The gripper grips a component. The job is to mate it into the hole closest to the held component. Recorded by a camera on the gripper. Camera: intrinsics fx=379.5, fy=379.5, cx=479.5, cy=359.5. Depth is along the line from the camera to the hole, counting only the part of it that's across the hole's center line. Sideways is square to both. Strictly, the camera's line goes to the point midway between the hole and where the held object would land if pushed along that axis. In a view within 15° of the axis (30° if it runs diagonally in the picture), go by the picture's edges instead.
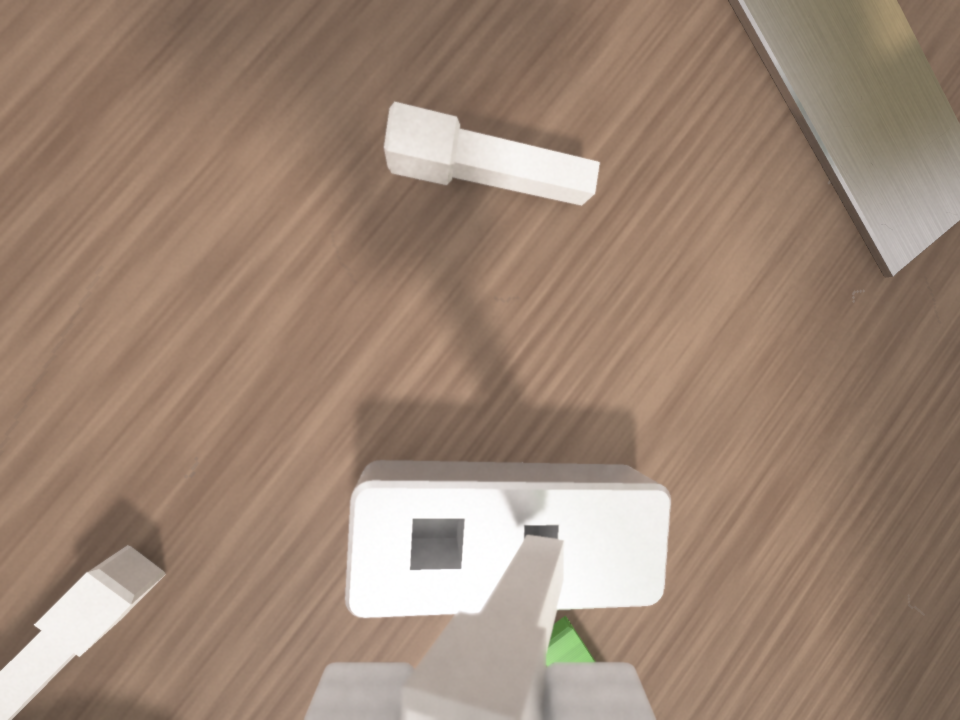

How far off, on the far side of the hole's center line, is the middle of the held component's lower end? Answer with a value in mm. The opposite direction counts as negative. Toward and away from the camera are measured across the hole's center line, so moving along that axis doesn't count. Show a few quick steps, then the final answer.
Leading end at (545, 556), hole at (540, 542)
Gap along the axis ≈ 7.3 mm
Pushed straight in, it lands at (534, 539)
Its miss has a component of 6.4 px nearer to the camera
Scale that way ≈ 4.21 px/mm
Offset = 6.4 / 4.21 = 1.5 mm
So: -1.5
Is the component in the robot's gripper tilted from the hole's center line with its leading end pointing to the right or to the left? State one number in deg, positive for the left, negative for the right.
-18
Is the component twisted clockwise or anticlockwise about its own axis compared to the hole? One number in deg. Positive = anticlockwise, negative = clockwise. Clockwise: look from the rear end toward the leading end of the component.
3
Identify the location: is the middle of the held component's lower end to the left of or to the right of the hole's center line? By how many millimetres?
0.7 mm left
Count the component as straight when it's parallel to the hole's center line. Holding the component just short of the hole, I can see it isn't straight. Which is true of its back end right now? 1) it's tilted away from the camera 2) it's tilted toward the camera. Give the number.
2
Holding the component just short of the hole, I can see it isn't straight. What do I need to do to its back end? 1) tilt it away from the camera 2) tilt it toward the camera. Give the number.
1
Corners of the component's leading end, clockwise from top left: (526, 534), (564, 539), (564, 580), (526, 573)
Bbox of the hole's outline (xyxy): [521, 524, 559, 561]
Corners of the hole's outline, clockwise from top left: (524, 524), (559, 524), (556, 560), (521, 561)
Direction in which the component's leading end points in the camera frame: [0.31, 0.12, 0.94]
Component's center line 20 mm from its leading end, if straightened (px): (586, 628)
